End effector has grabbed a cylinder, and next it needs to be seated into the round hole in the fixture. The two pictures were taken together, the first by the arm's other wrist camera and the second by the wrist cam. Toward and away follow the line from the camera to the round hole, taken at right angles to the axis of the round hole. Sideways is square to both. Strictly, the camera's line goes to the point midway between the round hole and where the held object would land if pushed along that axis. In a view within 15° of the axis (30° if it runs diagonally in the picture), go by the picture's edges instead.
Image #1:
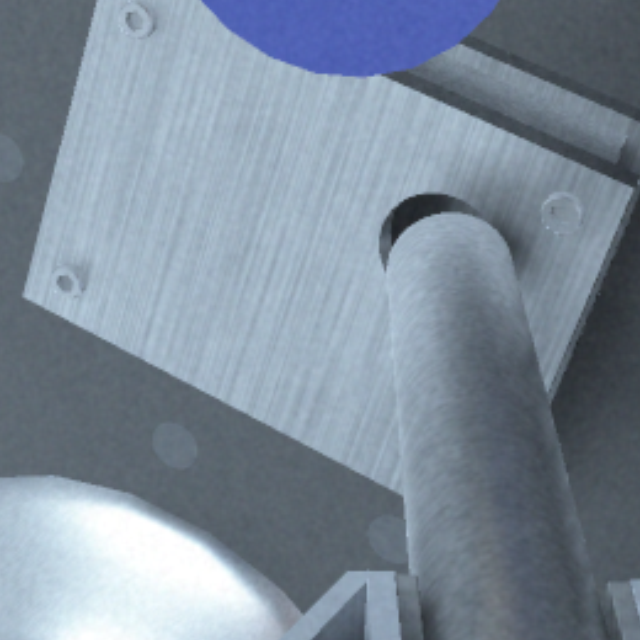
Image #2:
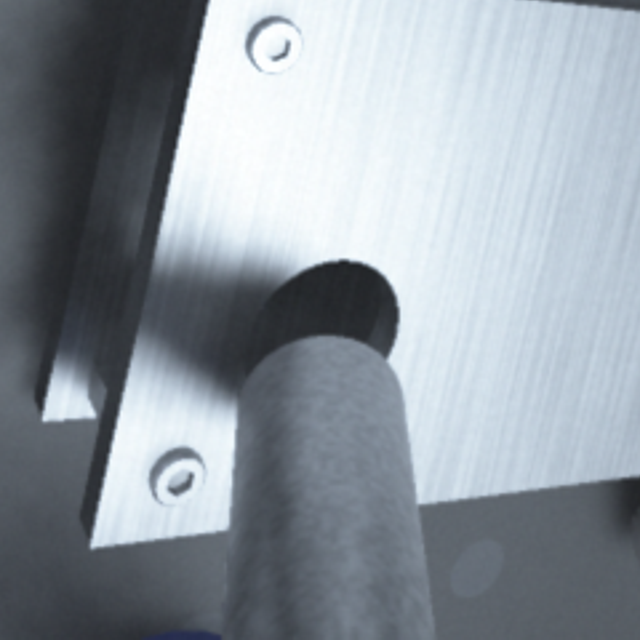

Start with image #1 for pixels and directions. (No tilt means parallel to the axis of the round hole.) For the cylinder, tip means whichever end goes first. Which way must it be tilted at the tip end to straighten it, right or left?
right

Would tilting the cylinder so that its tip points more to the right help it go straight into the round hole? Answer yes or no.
yes

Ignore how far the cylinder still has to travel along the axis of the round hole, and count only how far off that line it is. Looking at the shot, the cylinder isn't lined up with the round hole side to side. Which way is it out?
Right

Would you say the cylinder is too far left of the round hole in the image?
No

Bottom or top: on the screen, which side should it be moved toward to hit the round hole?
bottom
